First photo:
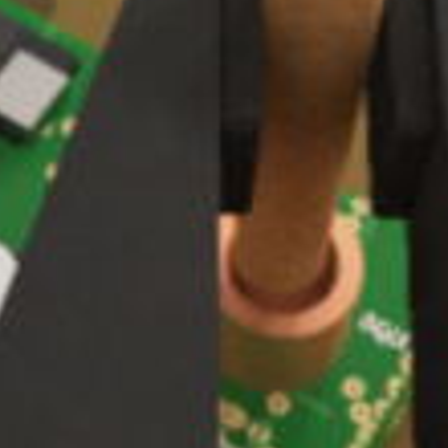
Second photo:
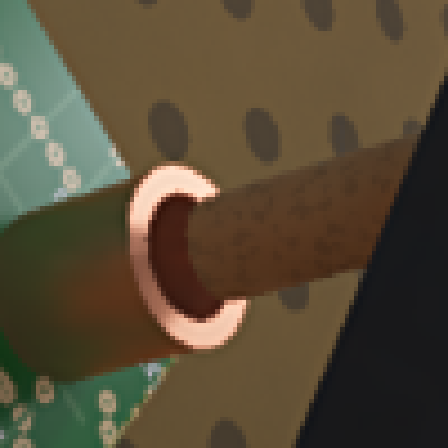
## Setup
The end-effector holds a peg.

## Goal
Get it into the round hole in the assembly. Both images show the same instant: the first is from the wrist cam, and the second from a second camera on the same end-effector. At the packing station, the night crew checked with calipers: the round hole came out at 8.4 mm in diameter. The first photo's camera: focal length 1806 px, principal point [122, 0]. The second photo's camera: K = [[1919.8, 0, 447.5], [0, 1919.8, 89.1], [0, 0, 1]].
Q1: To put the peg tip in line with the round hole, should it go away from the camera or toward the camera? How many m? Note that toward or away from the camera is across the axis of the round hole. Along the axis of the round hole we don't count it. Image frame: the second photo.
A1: Away, 0.001 m
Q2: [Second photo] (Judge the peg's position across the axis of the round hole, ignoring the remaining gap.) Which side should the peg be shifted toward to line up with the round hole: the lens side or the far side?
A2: the far side
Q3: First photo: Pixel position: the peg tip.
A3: [278, 250]
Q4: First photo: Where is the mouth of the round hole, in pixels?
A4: [283, 262]
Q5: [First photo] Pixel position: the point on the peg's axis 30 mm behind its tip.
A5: [315, 30]
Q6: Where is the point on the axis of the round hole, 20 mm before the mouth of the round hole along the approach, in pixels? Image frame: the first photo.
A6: [305, 130]
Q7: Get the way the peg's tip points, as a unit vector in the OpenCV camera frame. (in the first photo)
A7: [0.00, 0.54, 0.84]
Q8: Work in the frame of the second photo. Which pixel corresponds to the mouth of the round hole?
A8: [190, 256]
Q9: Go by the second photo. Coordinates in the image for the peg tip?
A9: [222, 248]
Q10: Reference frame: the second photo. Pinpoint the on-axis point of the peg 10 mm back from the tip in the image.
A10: [355, 210]
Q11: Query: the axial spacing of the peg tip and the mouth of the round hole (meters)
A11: 0.003 m
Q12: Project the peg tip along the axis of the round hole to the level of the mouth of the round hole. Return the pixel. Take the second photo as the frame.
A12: [184, 259]
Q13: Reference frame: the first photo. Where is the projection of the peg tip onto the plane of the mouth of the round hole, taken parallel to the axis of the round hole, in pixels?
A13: [276, 267]
